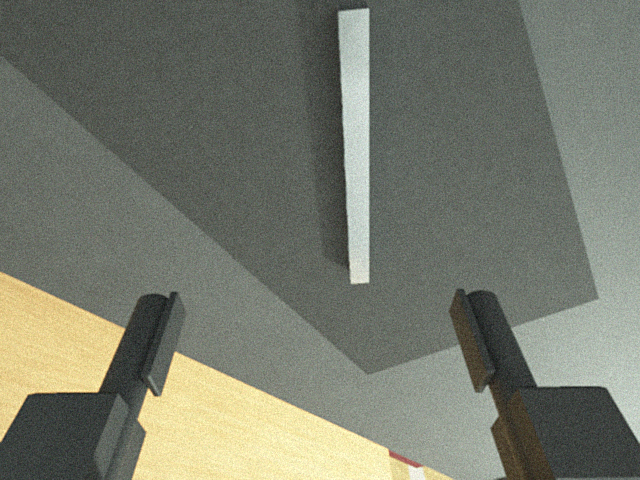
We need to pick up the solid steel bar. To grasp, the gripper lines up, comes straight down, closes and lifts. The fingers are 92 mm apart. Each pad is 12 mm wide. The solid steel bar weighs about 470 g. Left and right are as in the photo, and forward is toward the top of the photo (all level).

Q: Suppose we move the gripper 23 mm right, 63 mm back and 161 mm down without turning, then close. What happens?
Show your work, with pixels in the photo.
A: Open fingertips: (287, 188) and (407, 187)
Their height above the table: 6 mm
Way in: clear.
The fingers overlap it by 11 mm from their tips.
Width at the pads: 16 mm
Once gripped, the pads press on it head-on.
Weight: about 470 g
Center of mass: (356, 175), 12 mm horizontally from the middle of where it's gripped
The pads can hold that.
Answer: It's held firmly, and lifts cleanly.
